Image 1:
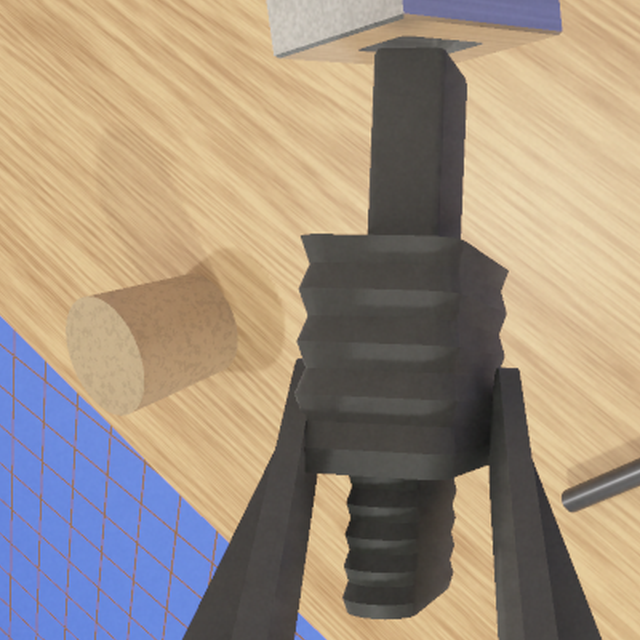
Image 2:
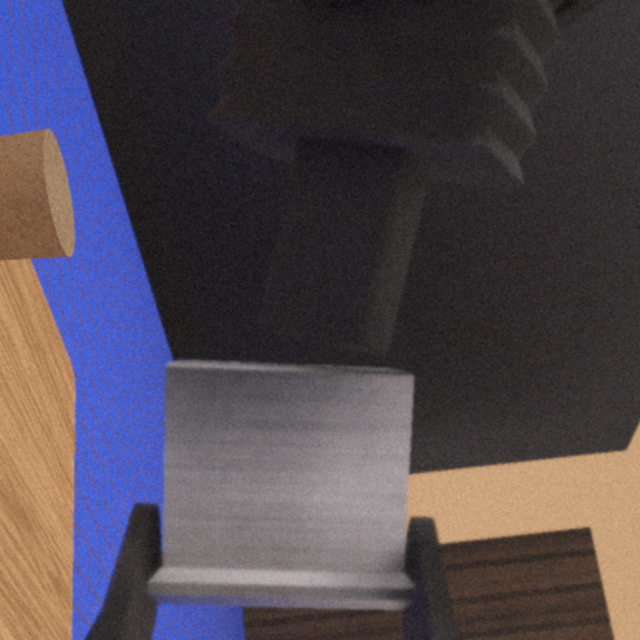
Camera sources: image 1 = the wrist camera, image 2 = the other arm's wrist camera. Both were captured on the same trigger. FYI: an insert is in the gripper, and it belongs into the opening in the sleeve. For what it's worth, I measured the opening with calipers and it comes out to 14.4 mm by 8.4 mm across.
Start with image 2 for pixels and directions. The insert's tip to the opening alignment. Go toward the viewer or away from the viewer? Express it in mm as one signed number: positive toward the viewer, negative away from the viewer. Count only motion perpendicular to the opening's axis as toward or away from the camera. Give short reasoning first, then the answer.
Image 2: tip at (322, 341), opening at (288, 365)
Image 1: tip at (423, 64), opening at (421, 46)
Let g be the gap along the axis, d the offset away from image 2's camera, and s the offset to the right in image 2
s ≈ 4.0 mm
In image 2 it looks 2.9 mm out along the axis: 1.0 g + 0.02 d = 2.9
In image 1 it looks -0.1 mm across the axis (right is positive): -0.76 d - 0.65 s = -0.1
Solving: g = 3.0 mm, d = -3.3 mm
Answer: -3.3
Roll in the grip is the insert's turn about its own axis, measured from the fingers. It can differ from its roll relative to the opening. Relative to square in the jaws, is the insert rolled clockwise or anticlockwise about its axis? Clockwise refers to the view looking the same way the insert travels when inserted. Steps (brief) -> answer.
Across its tip, its midline runs from (273, 332) to (373, 352)
Square in the fingers, that would run from (281, 334) to (366, 349)
So it's rolled about 14° anticlockwise
Answer: Anticlockwise
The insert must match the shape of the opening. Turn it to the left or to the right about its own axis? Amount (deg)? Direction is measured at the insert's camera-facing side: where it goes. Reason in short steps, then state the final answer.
Across its tip, its midline runs from (273, 332) to (373, 352)
Matched to the opening, that would run from (266, 328) to (378, 355)
So it's rolled about 31° to the left
Answer: Right, 31°
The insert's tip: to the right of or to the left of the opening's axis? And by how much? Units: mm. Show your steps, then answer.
Tip at (322, 341), opening at (288, 365)
Gap along the axis ≈ 3.0 mm
Pushed straight in, it lands at (321, 367)
Its miss has a component of 33.6 px to the right
Scale that way ≈ 8.41 px/mm
Offset = 33.6 / 8.41 = 4.0 mm
Answer: Right, 4.0 mm
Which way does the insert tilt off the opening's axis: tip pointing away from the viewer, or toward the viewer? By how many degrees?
Toward, 3°
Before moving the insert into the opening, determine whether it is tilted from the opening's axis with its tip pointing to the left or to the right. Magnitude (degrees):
Left, 11°
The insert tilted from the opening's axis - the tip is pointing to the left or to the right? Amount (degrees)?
Left, 11°
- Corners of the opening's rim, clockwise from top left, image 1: (353, 50), (404, 35), (487, 43), (437, 57)
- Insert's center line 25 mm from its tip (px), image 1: (414, 282)
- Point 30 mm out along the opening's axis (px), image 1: (451, 297)
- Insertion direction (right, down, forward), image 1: [-0.12, -0.98, -0.15]
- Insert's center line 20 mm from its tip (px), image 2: (360, 169)
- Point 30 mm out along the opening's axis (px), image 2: (296, 102)
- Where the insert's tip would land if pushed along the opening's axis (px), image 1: (419, 38)
